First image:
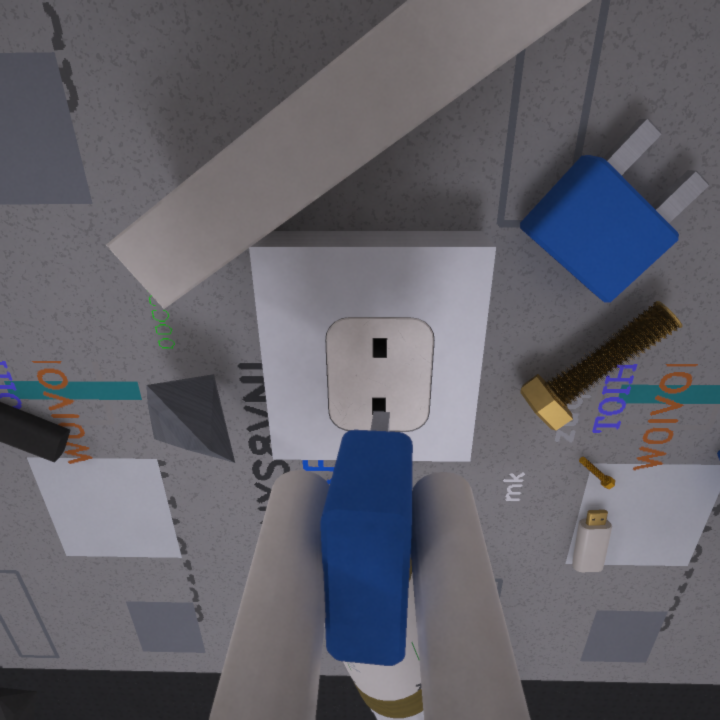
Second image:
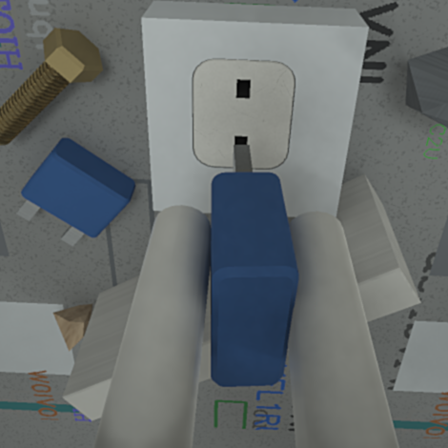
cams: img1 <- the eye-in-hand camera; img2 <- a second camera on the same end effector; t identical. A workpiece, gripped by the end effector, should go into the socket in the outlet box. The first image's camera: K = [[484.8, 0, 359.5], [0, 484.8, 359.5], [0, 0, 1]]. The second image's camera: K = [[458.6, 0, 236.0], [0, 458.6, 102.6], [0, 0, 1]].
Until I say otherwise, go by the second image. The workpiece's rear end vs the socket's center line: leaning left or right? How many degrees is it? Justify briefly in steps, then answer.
Tip at (239, 186)
30 mm back along its center line: (247, 281)
If it were straight, that would be at (236, 274)
The difference has a component of 11.2 px right
At about 4.74 px/mm, that's 11.2 / 4.74 = 2.4 mm
Its rear end leans asin(2.4 / 30) = 5° that way, so its tip points left
Answer: 5 degrees right
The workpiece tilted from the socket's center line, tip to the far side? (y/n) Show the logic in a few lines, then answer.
If it were straight, the workpiece would be seen about 38° from end-on
It's seen about 41° from end-on
Its rear end leans 41 - 38 = 3° to the far side, so its tip points to the near side
Answer: no
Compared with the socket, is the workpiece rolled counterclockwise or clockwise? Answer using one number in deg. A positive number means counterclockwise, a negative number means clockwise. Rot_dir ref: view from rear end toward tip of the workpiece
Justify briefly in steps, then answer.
Across its tip, its midline runs from (231, 186) to (246, 186)
Matched to the socket, that would run from (231, 186) to (246, 186)
So it's rolled about 0°
Answer: 0
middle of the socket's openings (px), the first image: (379, 378)
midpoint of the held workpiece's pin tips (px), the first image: (381, 458)
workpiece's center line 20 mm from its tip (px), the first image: (374, 512)
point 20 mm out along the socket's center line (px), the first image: (379, 411)
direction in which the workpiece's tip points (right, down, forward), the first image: [0.11, -0.40, 0.91]
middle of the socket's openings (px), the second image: (242, 117)
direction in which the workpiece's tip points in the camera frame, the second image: [-0.05, -0.52, 0.86]
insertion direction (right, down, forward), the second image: [0.03, -0.46, 0.89]
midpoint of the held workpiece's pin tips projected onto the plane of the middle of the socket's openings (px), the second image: (241, 114)
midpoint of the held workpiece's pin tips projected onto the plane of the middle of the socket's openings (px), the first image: (379, 381)
